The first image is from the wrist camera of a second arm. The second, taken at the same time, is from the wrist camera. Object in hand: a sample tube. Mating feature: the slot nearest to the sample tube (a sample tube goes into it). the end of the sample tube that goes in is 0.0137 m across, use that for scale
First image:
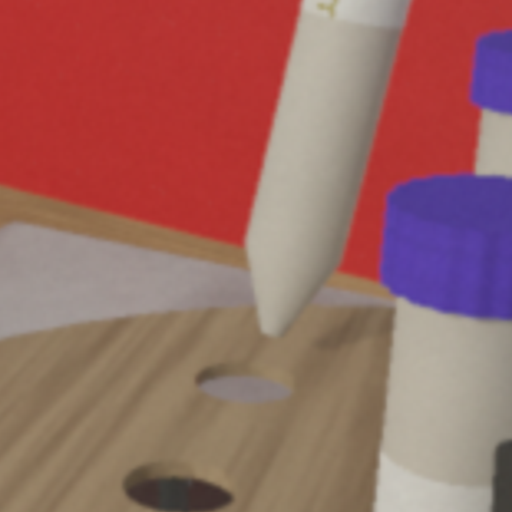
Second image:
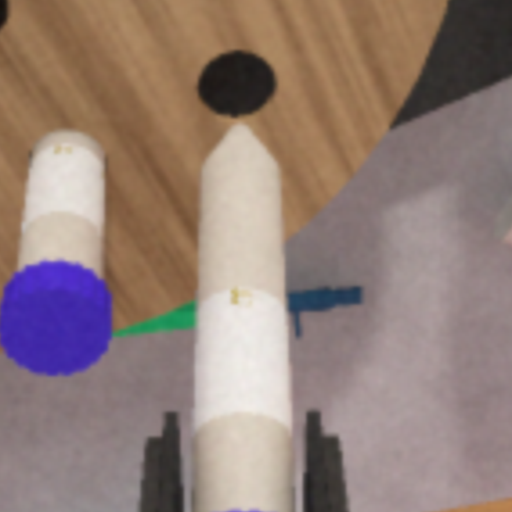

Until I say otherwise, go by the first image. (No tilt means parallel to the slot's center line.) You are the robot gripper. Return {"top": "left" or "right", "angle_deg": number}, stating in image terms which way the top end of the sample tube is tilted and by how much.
{"top": "right", "angle_deg": 10}
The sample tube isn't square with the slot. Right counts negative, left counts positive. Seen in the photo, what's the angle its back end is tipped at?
-10°
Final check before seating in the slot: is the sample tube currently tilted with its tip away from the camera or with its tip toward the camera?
It is tilted with its tip 6° toward the camera.
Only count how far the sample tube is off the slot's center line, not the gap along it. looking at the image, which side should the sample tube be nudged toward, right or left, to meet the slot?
left
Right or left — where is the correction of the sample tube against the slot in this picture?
Left
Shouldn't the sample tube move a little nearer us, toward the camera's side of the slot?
Yes
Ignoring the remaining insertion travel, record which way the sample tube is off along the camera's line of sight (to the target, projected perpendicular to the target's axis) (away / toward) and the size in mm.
Away, 4.6 mm
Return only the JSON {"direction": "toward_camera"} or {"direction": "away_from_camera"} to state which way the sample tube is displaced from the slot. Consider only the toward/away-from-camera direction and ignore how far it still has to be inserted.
{"direction": "away_from_camera"}
